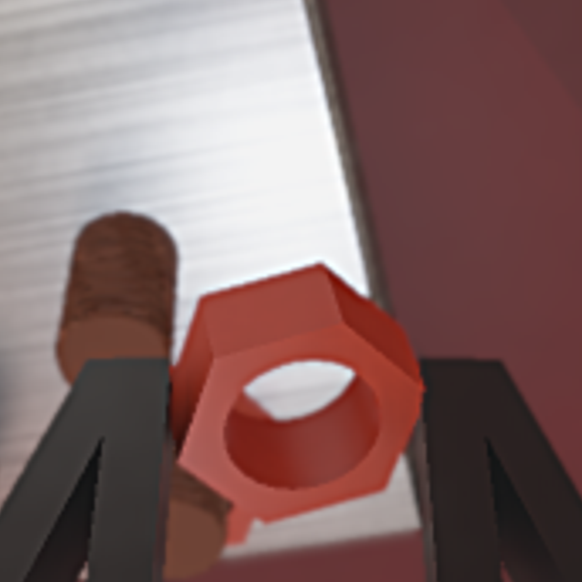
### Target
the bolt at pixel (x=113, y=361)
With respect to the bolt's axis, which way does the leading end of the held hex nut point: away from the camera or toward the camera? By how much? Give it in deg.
2.0° away
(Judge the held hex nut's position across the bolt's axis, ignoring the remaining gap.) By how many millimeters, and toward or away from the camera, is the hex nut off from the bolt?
6 mm toward the camera.
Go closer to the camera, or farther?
Farther.
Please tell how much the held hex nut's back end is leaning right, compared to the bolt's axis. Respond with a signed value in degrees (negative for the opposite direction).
9.6
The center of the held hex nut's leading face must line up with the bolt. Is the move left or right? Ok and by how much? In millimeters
8 mm left
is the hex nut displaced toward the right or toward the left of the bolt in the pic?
toward the right
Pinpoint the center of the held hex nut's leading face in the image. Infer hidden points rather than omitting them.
[283, 357]
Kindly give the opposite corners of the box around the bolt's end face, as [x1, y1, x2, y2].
[55, 314, 171, 407]
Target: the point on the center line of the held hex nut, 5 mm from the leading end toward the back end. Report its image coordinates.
[302, 426]
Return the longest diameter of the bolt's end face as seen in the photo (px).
117
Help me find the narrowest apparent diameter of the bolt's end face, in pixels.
92
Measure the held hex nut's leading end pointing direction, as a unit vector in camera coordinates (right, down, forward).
[-0.17, -0.57, 0.81]
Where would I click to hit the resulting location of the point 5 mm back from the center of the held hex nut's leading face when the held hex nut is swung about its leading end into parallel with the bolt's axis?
[282, 429]
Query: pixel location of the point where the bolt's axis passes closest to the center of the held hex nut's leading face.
[102, 454]
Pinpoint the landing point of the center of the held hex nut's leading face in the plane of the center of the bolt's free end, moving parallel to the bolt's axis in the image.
[284, 267]
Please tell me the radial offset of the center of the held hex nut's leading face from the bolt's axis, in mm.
10
